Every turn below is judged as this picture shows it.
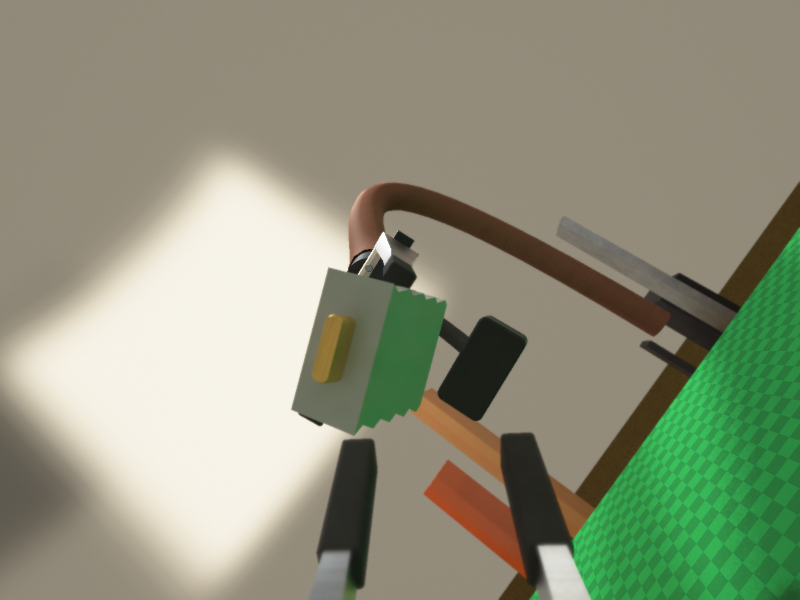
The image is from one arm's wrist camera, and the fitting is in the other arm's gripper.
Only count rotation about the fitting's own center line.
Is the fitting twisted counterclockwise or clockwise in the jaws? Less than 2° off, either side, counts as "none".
counterclockwise
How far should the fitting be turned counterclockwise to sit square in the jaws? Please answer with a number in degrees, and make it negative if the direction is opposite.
-19
